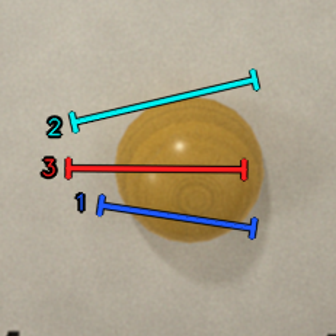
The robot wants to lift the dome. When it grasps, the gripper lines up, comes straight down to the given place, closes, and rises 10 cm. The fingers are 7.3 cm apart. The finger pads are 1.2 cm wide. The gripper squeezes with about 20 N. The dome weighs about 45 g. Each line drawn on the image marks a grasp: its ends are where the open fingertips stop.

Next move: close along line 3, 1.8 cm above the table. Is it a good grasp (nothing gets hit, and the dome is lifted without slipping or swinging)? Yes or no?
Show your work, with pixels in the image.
Open fingertips: [68, 168] and [244, 169]
Way in: a finger hits the dome at [246, 187].
Answer: No
